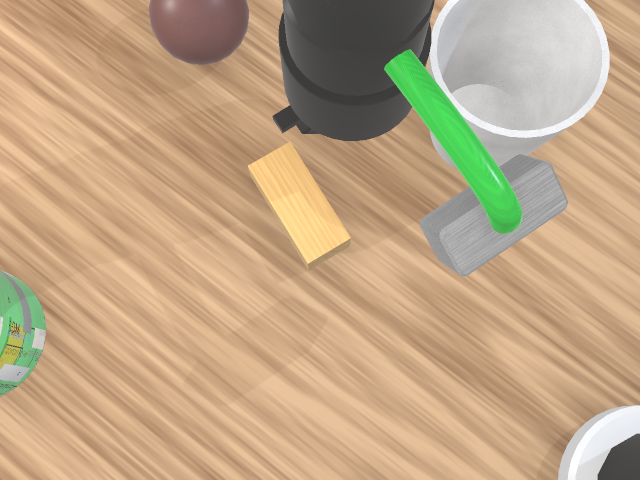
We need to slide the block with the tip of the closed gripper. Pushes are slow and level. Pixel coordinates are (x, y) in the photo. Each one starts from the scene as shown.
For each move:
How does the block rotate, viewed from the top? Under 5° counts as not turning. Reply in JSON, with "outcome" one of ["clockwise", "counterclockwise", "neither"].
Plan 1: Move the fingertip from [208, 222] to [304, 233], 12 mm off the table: {"outcome": "counterclockwise"}
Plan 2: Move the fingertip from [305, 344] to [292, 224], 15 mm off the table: {"outcome": "counterclockwise"}
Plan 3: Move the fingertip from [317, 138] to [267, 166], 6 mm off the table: {"outcome": "counterclockwise"}
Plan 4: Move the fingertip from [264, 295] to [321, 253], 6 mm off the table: {"outcome": "counterclockwise"}
